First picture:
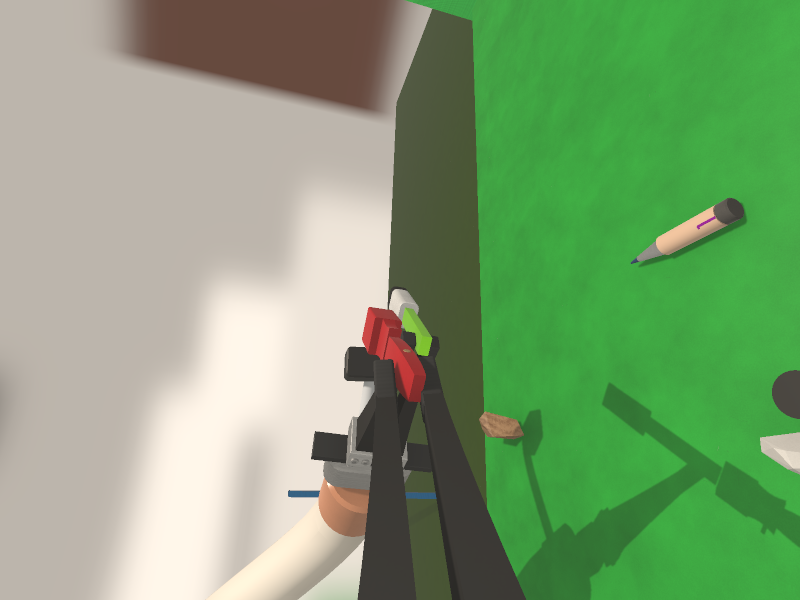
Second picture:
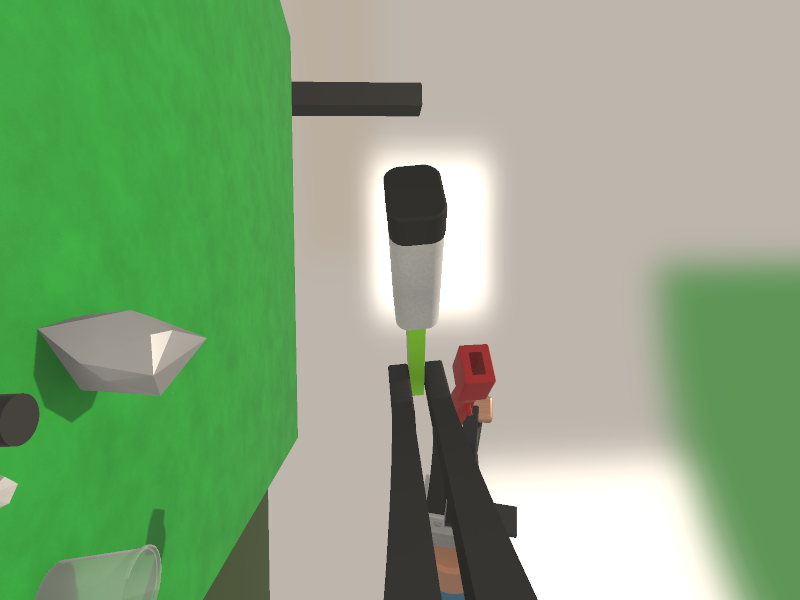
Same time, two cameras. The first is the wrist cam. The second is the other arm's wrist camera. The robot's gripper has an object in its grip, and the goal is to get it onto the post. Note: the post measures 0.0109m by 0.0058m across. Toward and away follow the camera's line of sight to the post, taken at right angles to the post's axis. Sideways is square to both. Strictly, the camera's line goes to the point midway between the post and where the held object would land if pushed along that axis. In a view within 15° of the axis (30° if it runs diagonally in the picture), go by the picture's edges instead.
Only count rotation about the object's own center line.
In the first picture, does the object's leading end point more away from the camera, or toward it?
Away
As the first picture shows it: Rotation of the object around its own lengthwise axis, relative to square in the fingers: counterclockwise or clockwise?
Clockwise
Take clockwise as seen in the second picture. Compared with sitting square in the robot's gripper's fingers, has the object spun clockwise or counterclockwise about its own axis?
Counterclockwise
